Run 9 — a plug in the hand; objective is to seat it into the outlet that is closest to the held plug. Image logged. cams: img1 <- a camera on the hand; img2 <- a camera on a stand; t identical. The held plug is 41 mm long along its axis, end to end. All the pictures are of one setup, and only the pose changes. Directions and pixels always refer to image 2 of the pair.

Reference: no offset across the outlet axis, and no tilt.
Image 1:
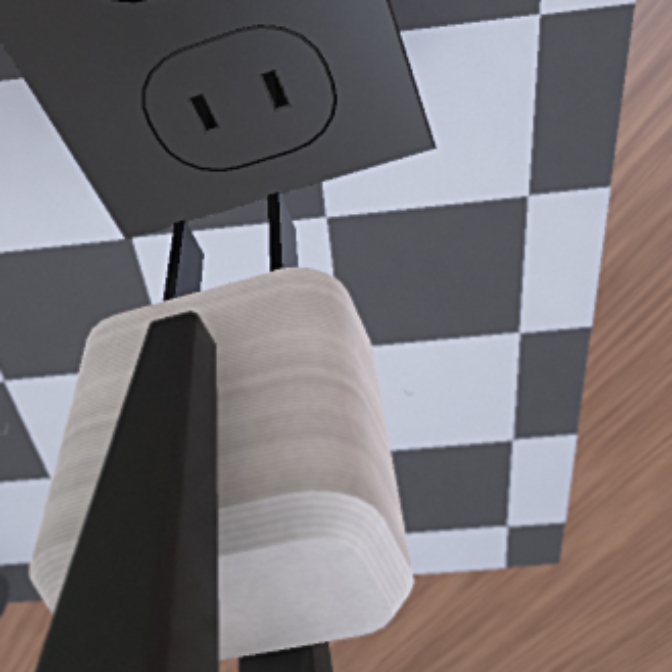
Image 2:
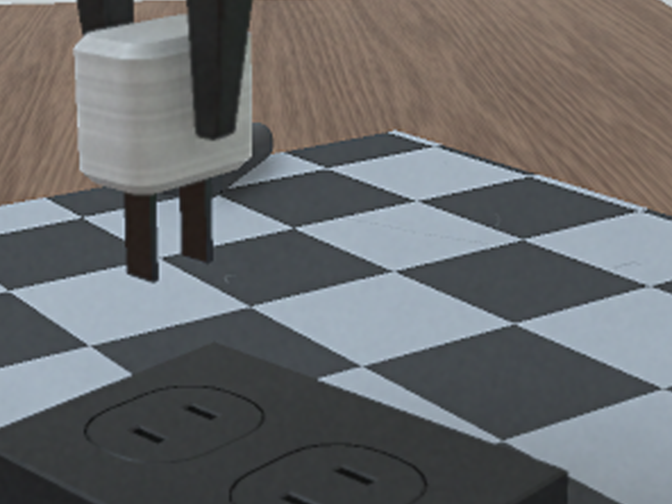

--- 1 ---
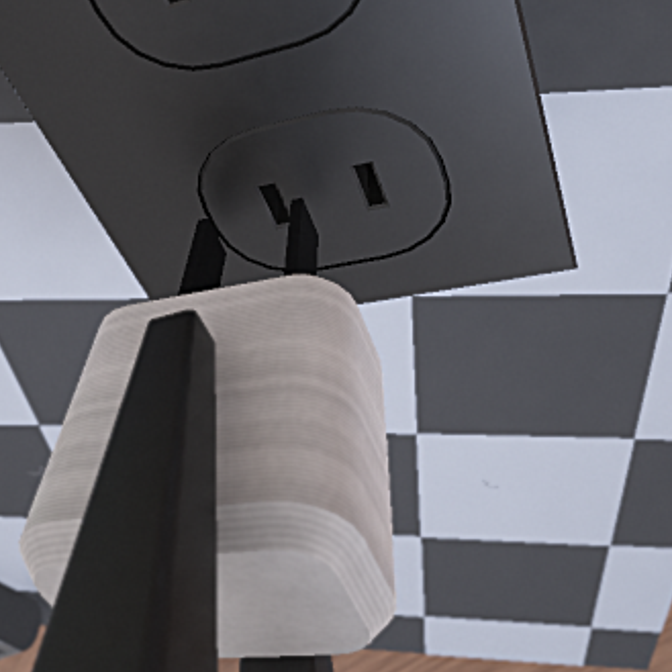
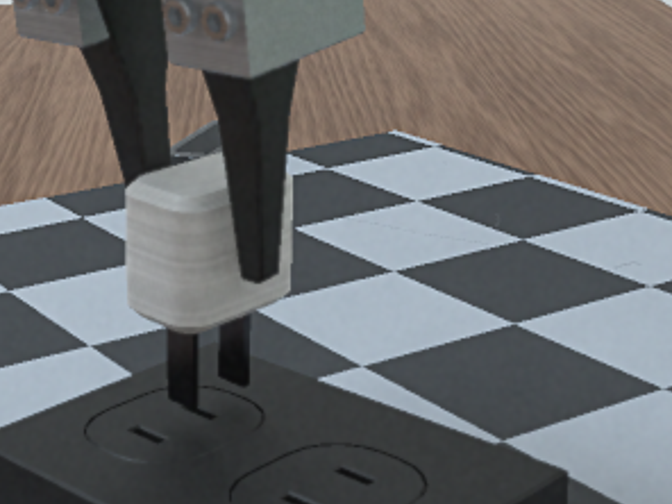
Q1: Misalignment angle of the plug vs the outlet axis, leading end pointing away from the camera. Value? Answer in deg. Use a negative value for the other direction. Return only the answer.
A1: +2
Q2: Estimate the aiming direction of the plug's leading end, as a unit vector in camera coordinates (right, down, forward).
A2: [0.01, 0.94, 0.34]
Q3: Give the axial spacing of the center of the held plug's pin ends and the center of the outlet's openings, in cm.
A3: 0.27 cm

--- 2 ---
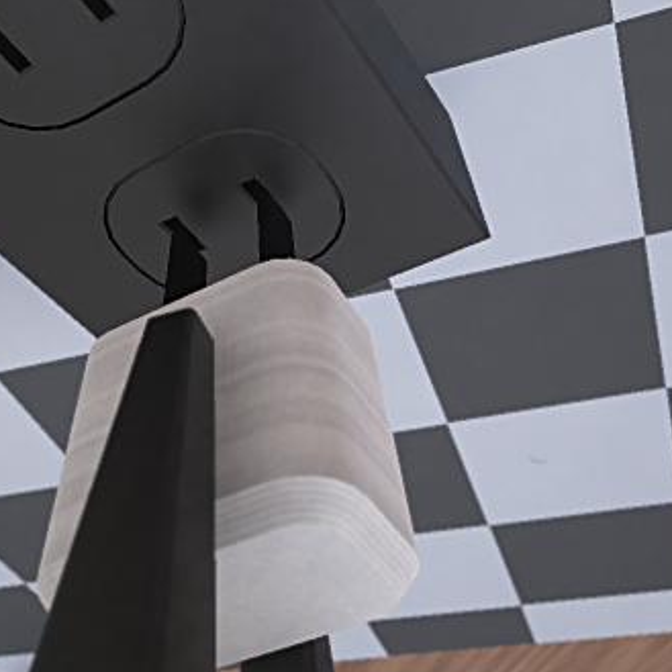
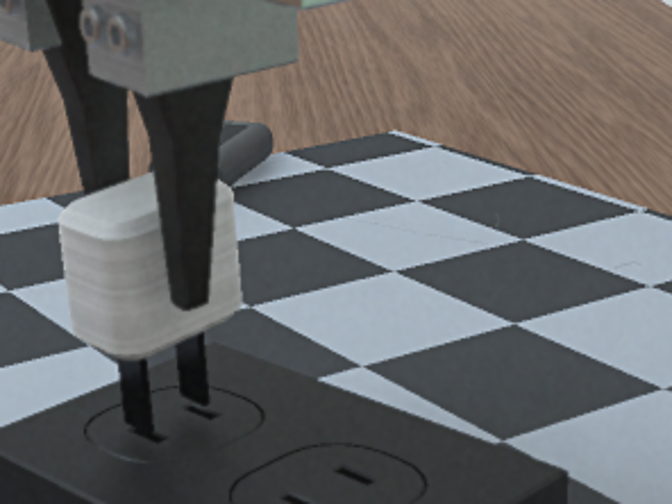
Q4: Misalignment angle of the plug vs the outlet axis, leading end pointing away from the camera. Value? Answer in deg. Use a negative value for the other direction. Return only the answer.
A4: +4
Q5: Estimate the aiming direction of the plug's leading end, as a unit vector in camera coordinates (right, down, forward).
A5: [0.10, 0.93, 0.36]
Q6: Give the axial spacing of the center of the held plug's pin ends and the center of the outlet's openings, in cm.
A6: 0.20 cm

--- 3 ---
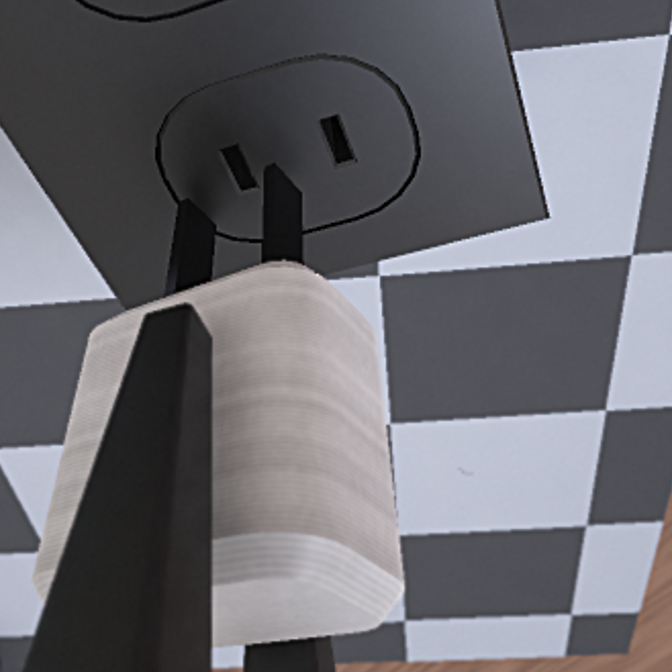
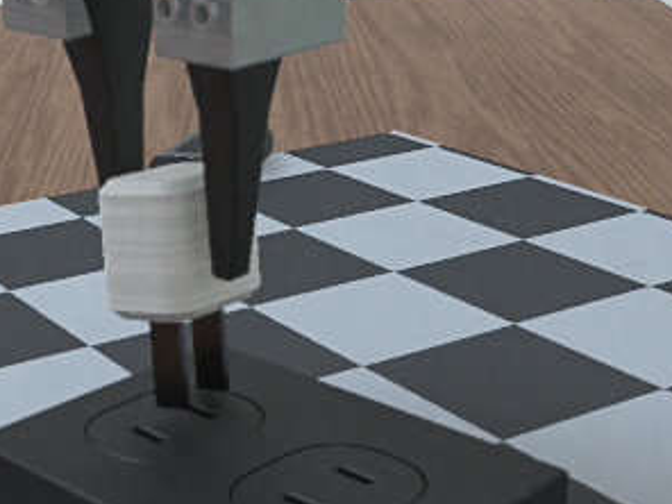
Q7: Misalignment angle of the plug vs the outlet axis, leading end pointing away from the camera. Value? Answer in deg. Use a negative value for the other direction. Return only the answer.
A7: -9
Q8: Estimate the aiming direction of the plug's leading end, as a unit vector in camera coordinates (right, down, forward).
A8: [0.08, 0.99, 0.15]
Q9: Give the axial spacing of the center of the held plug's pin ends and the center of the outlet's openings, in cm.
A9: 0.12 cm
